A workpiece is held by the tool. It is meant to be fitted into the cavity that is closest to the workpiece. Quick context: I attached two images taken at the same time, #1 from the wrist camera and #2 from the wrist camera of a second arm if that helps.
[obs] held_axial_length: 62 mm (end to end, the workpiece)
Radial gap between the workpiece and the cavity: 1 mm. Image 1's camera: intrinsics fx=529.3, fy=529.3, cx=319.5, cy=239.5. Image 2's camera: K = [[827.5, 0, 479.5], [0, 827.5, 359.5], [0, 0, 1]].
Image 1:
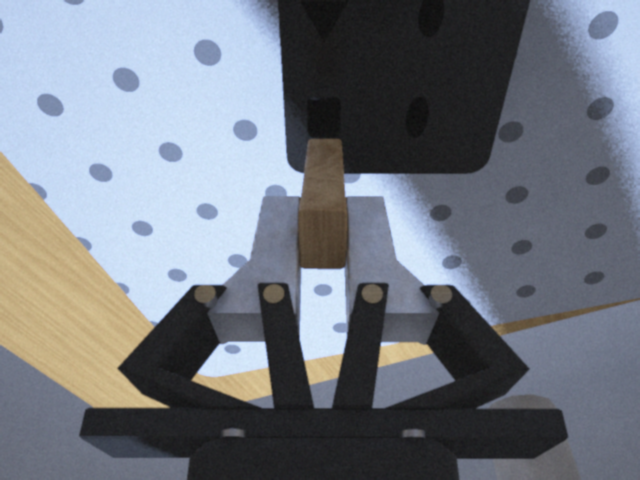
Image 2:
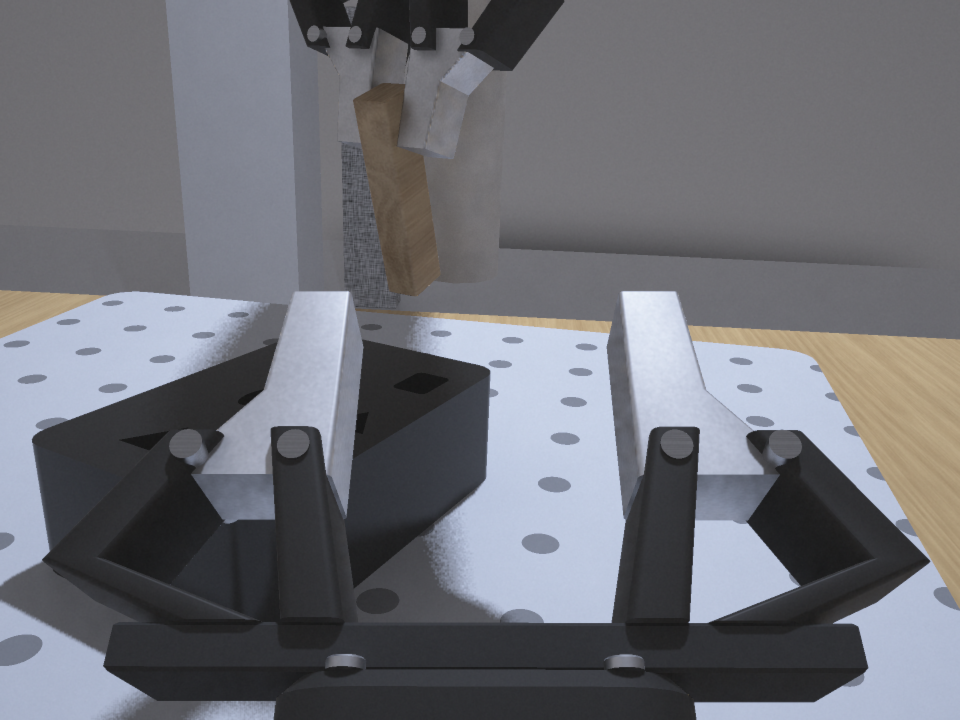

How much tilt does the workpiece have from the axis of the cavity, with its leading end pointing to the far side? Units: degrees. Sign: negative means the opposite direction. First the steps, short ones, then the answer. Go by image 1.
If it were straight, the workpiece would be seen about 35° from end-on
It's seen about 17° from end-on
Its rear end leans 35 - 17 = 18° to the near side, so its leading end points to the far side
Answer: 18
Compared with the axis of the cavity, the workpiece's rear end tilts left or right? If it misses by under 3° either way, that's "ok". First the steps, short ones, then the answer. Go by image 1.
Leading end at (324, 161)
50 mm back along its center line: (323, 220)
If it were straight, that would be at (325, 267)
The difference has a component of 1.7 px left
At about 3.79 px/mm, that's 1.7 / 3.79 = 0.4 mm
Its rear end leans asin(0.4 / 50) = 0° that way
Answer: ok
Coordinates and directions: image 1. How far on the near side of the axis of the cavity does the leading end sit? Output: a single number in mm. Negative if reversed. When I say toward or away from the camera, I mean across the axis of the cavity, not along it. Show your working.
Image 1: leading end at (324, 161), cavity at (324, 117)
Image 2: leading end at (415, 282), cavity at (421, 383)
Let g be the gap along the axis, d the offset away from image 1's camera, and s the offset to the right in image 1
s ≈ 0.2 mm
In image 1 it looks 14.5 mm out along the axis: 0.5 g + 0.87 d = 14.5
In image 2 it looks 32.4 mm out along the axis: 0.93 g + 0.3 d + 0.19 s = 32.4
Solving: g = 36.1 mm, d = -4.1 mm
Answer: 4.1
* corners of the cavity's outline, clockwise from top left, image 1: (306, 97), (341, 97), (340, 137), (307, 137)
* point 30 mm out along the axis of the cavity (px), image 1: (324, 161)
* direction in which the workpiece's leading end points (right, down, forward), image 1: [0.02, -0.44, 0.90]
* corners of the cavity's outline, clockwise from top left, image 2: (390, 386), (419, 371), (451, 379), (423, 395)
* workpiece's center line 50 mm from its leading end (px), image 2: (389, 132)
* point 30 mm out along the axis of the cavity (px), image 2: (422, 298)
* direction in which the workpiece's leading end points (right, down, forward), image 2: [0.10, 0.82, 0.57]
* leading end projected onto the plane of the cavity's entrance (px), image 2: (414, 386)
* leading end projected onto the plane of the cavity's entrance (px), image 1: (324, 108)
